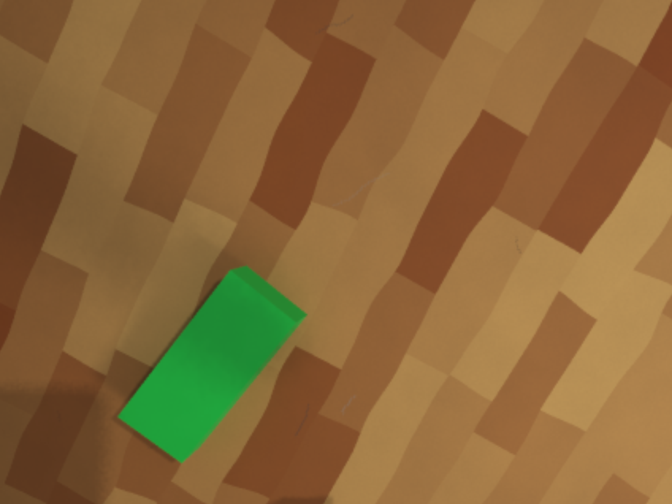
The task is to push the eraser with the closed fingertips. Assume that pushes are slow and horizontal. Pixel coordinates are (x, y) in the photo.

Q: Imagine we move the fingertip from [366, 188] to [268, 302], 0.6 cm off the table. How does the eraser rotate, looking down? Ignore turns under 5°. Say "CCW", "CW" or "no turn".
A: no turn
